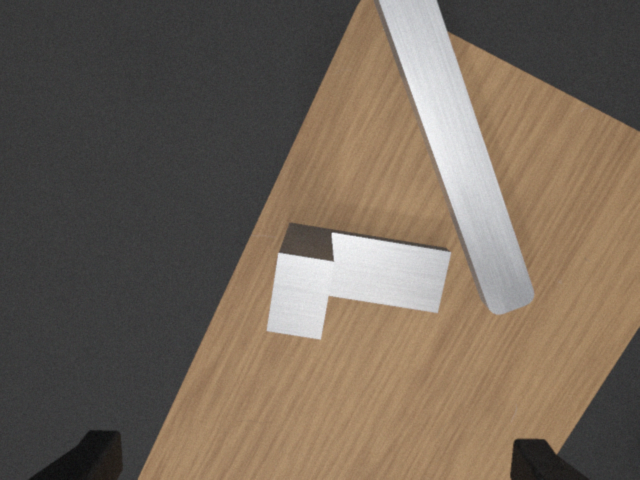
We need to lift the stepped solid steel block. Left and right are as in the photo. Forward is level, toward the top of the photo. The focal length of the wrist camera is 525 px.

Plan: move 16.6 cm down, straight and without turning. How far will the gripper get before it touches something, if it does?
About 14.6 cm

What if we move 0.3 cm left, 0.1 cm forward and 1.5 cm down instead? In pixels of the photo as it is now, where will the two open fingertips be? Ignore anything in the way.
[133, 414] and [481, 421]
